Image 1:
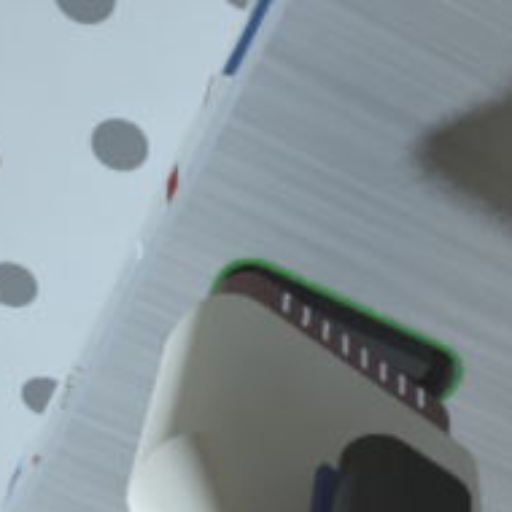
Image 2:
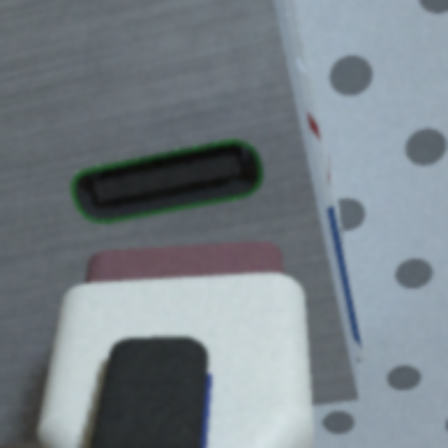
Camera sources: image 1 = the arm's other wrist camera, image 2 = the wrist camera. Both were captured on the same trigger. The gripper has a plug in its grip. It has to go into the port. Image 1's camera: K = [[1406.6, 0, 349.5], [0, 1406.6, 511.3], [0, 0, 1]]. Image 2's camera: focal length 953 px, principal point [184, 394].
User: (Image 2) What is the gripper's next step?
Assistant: Tilt the plug's rear end 5° left and 4° towards the camera, pivoting on its leading end. Turn it 10° counterclockwise, as seen from its rear end. Move the plug 5.4 mm left and 3.9 mm towards the camera. Then slide it straight in.
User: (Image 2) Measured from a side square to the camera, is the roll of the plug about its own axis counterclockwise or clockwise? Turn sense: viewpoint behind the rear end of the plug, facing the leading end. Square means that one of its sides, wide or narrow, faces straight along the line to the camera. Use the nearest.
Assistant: Counterclockwise
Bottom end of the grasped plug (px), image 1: [330, 367]
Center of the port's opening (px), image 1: [337, 336]
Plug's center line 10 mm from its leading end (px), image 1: [326, 421]
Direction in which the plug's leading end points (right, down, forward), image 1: [0.03, -0.59, 0.81]
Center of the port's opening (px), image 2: [165, 183]
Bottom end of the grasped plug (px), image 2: [185, 266]
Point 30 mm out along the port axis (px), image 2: [136, 301]
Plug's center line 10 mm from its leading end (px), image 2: [182, 313]
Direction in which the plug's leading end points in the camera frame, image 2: [0.04, -0.74, 0.67]
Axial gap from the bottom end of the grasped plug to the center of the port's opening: 14.4 mm
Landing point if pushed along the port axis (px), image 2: [195, 212]
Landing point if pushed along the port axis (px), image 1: [337, 286]
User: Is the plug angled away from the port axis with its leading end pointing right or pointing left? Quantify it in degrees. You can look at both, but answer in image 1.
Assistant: 0°
